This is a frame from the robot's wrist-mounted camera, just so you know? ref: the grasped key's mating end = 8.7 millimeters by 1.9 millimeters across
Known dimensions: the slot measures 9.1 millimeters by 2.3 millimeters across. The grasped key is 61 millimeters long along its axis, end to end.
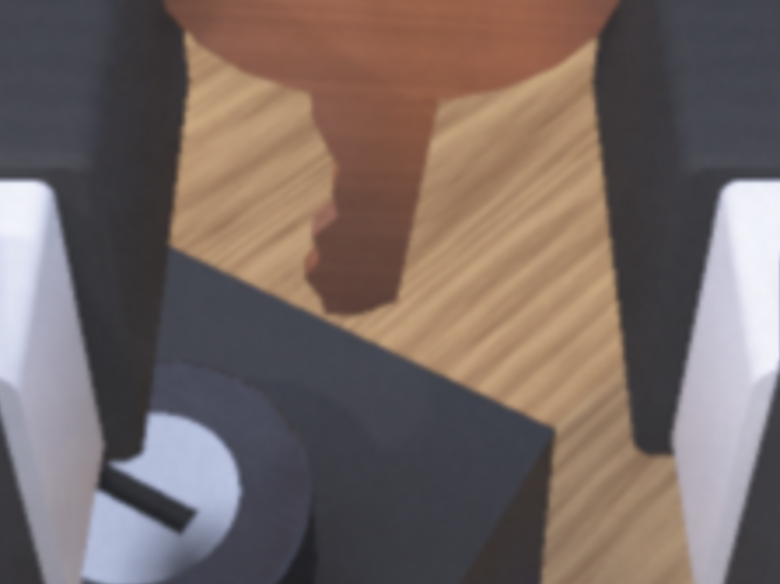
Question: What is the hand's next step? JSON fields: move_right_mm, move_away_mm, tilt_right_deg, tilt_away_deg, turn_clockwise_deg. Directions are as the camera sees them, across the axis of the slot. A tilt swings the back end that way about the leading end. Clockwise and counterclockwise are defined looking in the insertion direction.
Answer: {"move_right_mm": -17.3, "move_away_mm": -14.6, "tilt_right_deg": -4, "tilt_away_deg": 12, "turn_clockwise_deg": 31}
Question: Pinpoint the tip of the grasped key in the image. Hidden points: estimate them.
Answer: (341, 305)
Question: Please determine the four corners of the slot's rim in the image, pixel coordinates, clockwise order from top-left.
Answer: (100, 459), (199, 511), (180, 535), (81, 482)
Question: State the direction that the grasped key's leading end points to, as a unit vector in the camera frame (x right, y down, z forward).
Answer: [-0.16, 0.53, 0.83]
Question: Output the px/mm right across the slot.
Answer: 13.7
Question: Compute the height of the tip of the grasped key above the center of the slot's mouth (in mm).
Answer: 0.5 mm
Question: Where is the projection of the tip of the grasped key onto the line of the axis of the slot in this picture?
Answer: (139, 493)
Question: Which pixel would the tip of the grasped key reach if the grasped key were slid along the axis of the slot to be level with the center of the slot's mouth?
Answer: (341, 308)
